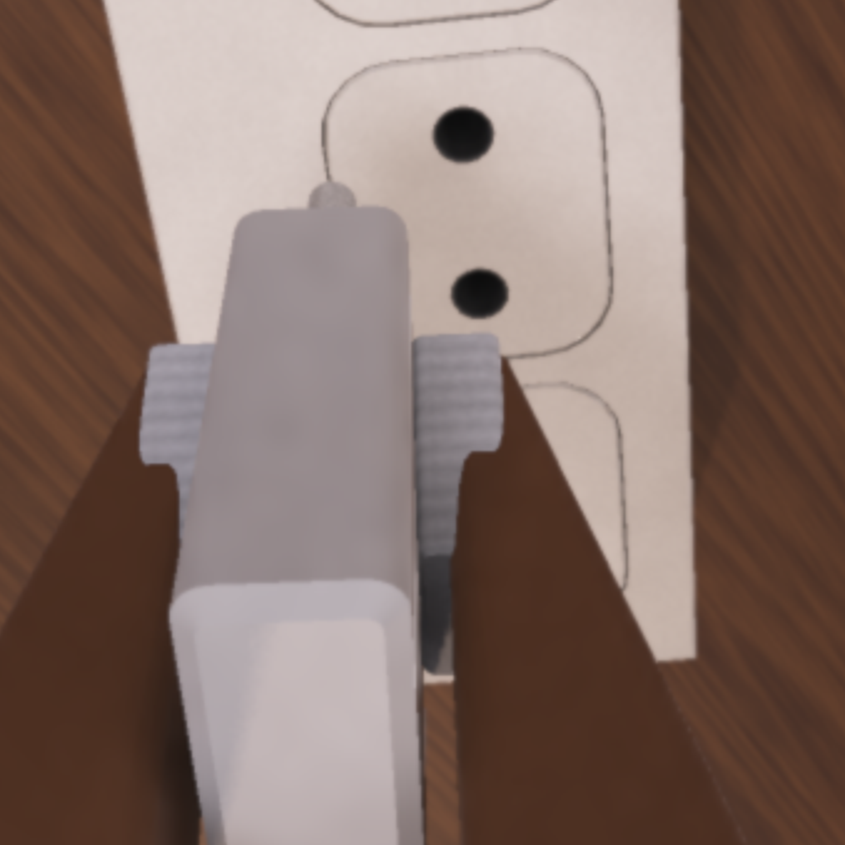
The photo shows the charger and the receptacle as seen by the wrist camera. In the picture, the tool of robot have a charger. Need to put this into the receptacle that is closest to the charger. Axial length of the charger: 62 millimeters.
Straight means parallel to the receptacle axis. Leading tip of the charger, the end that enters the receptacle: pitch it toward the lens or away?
Away
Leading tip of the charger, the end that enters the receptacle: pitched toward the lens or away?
Toward the lens
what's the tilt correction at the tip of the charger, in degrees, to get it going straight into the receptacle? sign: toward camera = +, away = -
-3°
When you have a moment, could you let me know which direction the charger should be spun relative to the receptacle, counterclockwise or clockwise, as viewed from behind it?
Counterclockwise
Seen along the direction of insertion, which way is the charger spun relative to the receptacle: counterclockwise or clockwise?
It's spun clockwise.
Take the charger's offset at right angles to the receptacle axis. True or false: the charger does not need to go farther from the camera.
False
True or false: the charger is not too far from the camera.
True
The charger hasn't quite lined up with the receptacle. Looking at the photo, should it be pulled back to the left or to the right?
It should be pulled back to the right.
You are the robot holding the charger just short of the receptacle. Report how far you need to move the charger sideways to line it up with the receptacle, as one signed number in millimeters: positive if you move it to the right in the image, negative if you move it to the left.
+13.4 mm
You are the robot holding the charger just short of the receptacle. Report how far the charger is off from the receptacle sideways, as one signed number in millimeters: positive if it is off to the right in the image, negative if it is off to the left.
-13.4 mm
